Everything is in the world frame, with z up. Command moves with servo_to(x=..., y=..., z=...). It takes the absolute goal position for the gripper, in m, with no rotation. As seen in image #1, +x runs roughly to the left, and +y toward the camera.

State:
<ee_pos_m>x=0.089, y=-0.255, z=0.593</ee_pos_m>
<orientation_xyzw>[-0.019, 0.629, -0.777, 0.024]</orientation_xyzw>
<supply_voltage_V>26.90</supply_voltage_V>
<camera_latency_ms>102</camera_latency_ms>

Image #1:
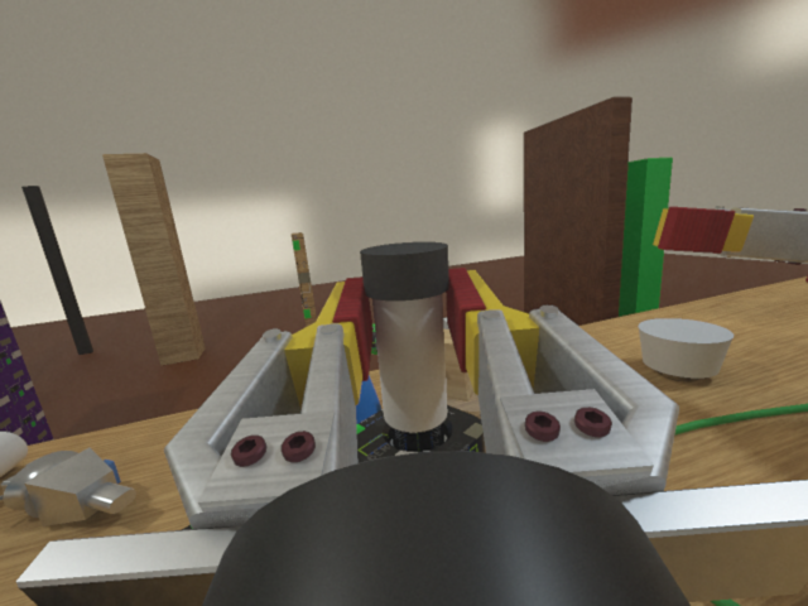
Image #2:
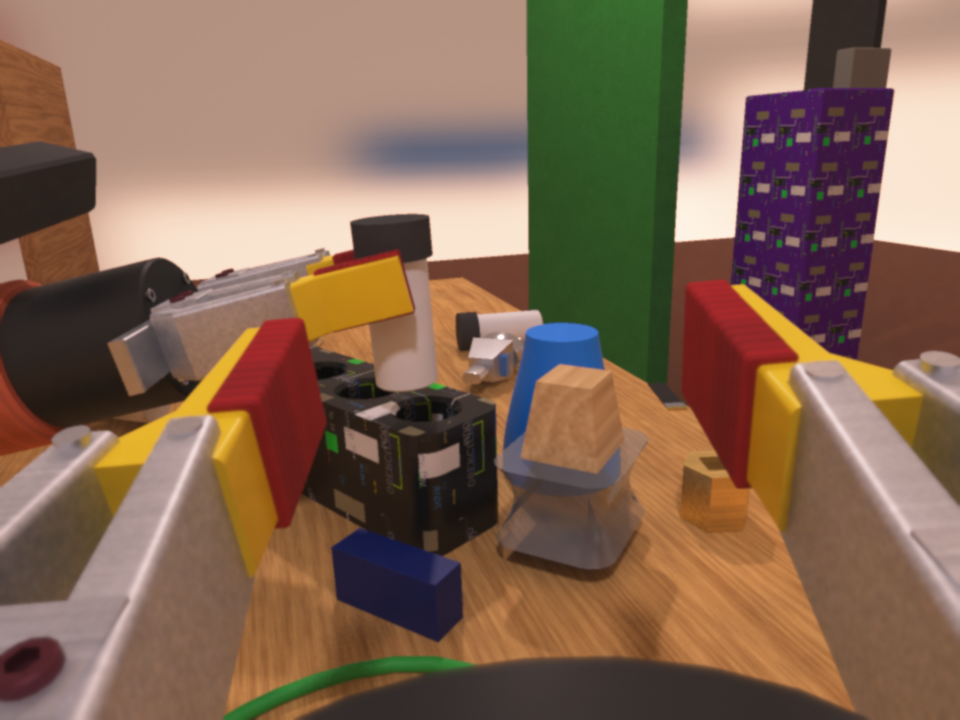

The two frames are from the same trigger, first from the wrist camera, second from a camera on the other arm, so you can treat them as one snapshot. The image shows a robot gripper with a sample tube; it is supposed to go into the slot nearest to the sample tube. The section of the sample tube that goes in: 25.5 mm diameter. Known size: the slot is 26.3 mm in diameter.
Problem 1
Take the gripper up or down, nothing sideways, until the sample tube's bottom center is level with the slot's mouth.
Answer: servo_to(x=0.089, y=-0.255, z=0.581)
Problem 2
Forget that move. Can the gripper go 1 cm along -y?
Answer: servo_to(x=0.089, y=-0.265, z=0.593)
